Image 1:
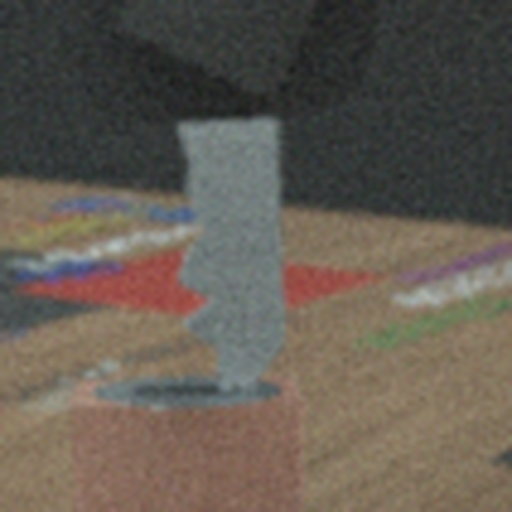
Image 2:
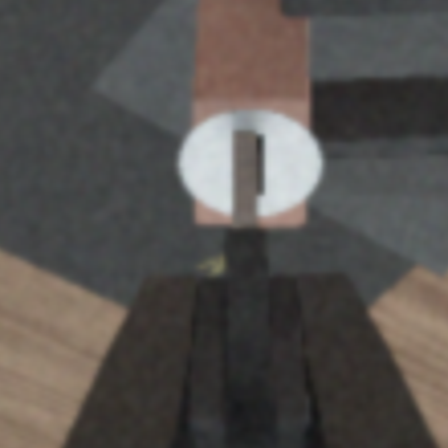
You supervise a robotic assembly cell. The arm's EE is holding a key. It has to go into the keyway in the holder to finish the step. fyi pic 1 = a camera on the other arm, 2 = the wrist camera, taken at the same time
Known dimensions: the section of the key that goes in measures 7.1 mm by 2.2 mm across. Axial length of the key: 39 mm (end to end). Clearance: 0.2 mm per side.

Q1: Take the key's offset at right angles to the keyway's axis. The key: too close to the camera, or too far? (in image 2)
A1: Too close

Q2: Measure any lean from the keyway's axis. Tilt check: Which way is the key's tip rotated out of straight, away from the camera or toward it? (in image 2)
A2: The tip is rotated 2.2° toward the camera.

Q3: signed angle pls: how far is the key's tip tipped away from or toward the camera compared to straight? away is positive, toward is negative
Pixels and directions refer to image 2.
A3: -2.2°

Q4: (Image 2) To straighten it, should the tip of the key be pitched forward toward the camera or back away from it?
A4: The tip should be pitched back away from the camera.
